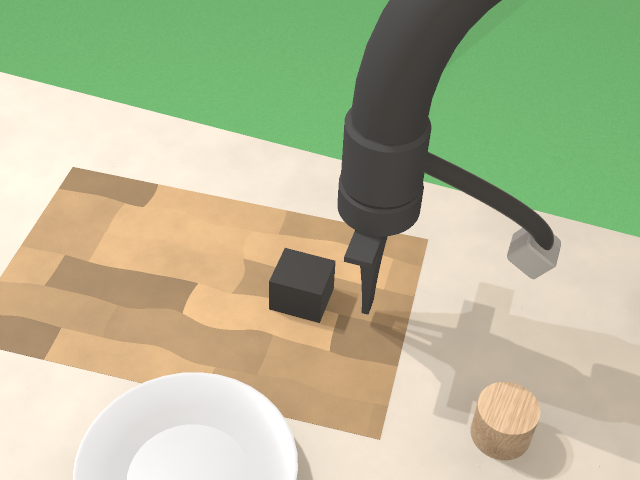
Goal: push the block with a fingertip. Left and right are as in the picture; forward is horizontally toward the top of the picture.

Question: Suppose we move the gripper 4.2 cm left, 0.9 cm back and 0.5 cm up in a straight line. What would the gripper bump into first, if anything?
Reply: The block
